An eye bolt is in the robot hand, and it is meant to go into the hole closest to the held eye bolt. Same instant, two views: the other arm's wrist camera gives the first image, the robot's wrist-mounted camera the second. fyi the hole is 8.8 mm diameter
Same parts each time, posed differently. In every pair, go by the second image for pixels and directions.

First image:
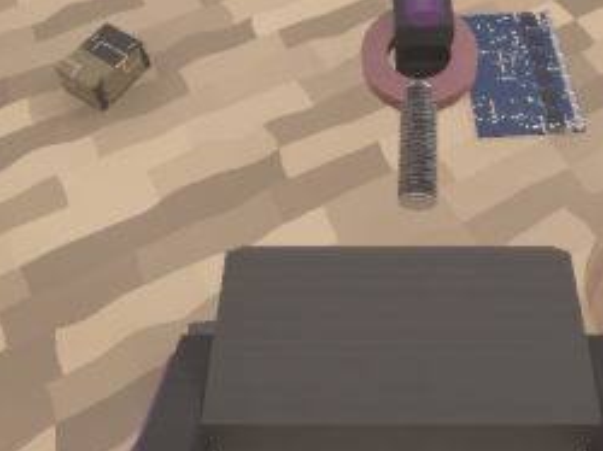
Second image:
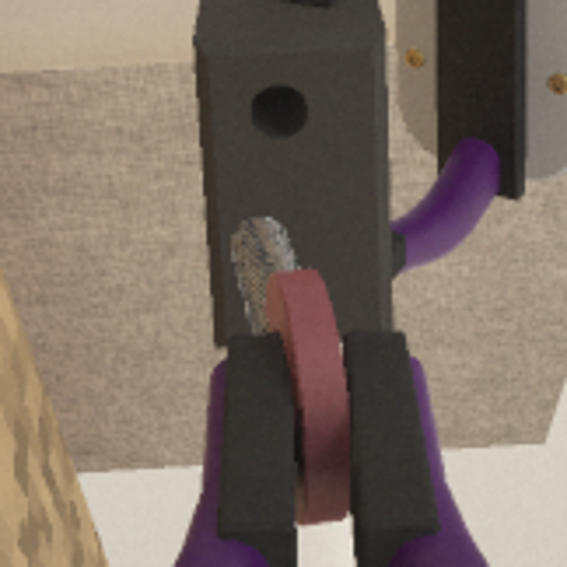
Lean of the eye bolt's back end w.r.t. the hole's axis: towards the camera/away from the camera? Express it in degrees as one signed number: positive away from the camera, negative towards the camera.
-3.0
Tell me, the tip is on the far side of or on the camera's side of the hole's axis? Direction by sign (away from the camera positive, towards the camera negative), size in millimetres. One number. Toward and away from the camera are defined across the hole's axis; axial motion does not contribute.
10.8
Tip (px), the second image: (258, 242)
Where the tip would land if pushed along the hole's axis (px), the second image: (260, 177)
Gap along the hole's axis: 18.2 mm

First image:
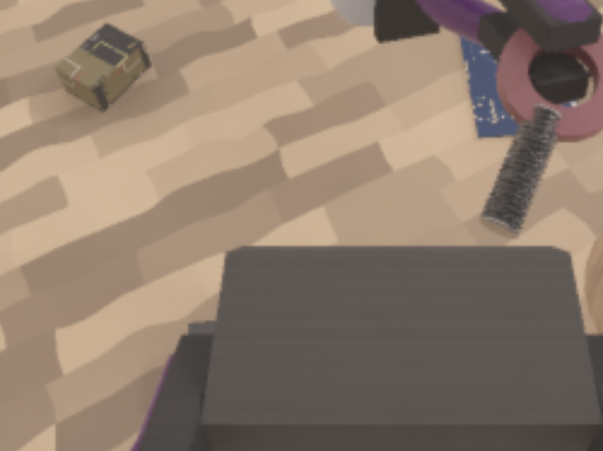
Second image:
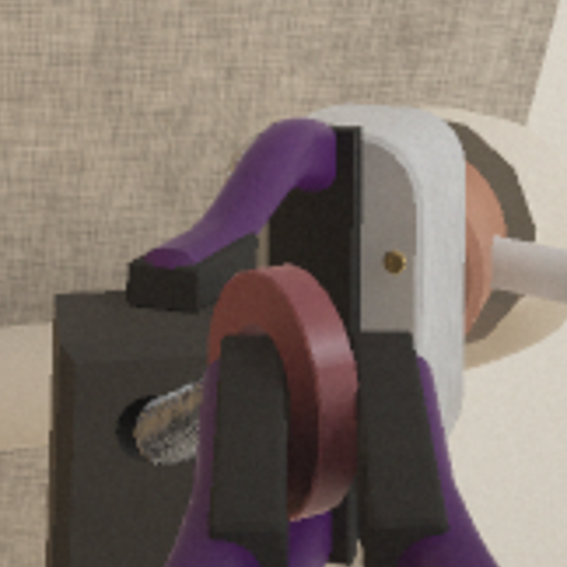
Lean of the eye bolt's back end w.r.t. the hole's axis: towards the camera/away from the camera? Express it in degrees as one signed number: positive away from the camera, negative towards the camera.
-22.0
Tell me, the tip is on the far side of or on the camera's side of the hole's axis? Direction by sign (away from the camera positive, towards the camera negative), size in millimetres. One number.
-3.1
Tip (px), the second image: (162, 432)
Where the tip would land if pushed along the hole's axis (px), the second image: (153, 402)
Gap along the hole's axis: 10.6 mm

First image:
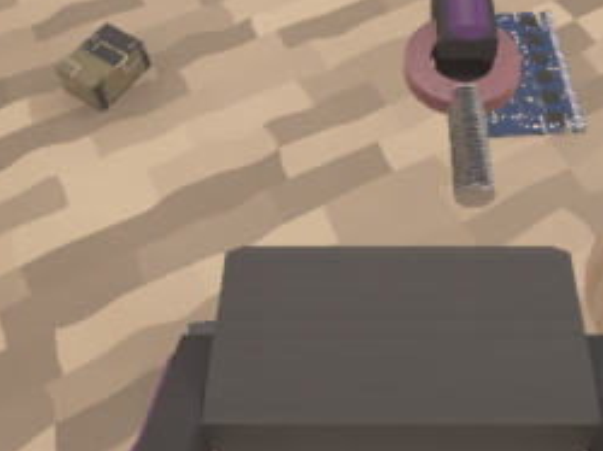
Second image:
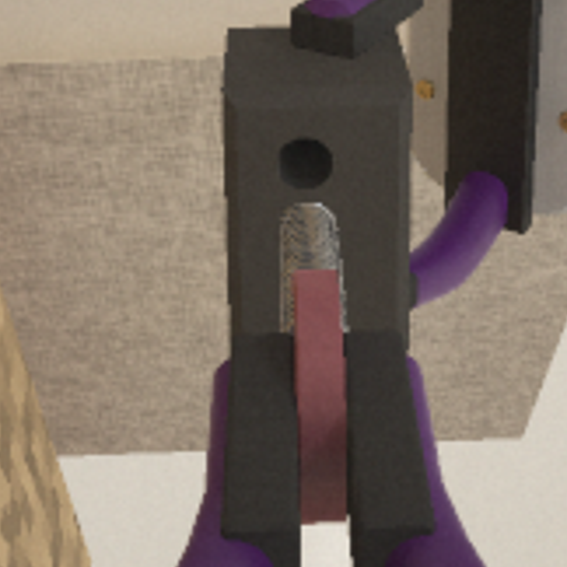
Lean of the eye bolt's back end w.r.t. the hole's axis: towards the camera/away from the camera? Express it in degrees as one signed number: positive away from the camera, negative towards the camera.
0.0
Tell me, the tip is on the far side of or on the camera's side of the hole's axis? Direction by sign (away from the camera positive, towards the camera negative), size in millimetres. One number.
0.0
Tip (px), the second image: (308, 226)
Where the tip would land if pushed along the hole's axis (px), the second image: (304, 164)
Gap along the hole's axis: 17.4 mm

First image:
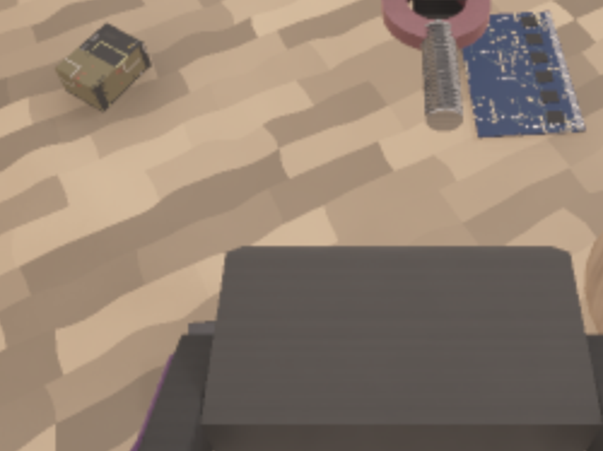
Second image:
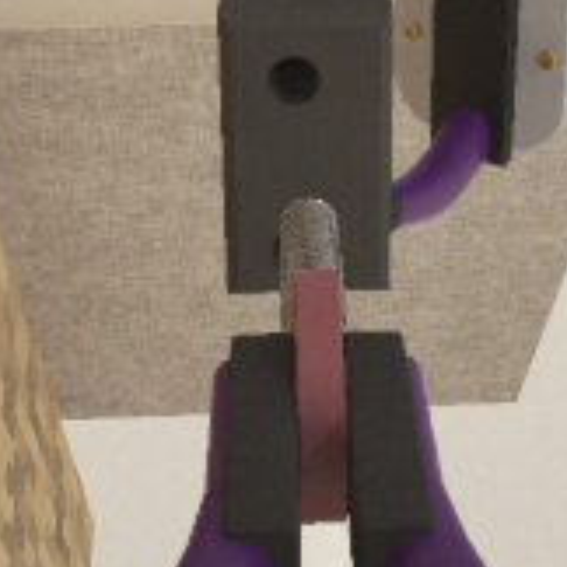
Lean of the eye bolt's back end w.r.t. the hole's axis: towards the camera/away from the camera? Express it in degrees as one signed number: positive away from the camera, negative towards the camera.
0.0
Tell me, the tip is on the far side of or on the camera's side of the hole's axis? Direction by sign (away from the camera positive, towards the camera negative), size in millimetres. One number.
4.8
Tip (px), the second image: (308, 222)
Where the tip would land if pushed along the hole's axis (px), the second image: (301, 106)
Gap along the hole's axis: 34.4 mm

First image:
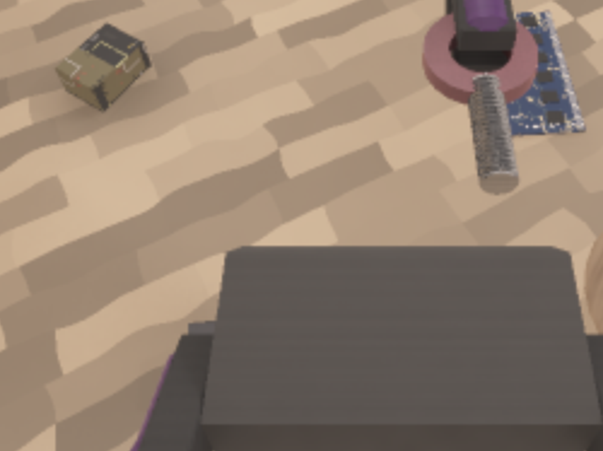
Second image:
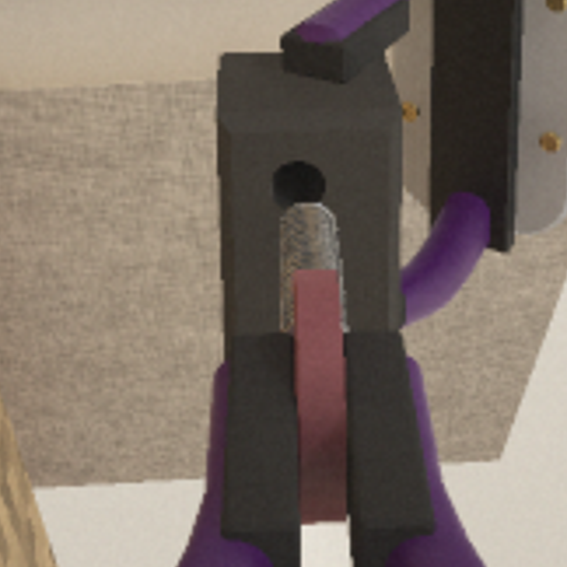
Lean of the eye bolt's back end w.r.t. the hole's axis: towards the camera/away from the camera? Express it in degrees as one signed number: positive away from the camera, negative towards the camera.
1.0
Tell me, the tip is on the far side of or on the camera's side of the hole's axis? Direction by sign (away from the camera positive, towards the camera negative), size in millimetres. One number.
-4.8
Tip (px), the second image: (308, 226)
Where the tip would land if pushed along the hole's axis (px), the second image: (300, 157)
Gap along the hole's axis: 20.1 mm
